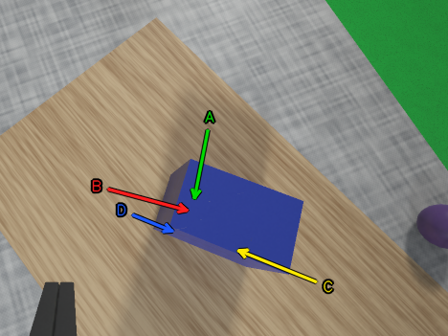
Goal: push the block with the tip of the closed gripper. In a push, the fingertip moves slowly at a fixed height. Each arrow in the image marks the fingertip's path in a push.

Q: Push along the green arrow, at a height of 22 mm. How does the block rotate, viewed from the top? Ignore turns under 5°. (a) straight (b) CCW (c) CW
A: b
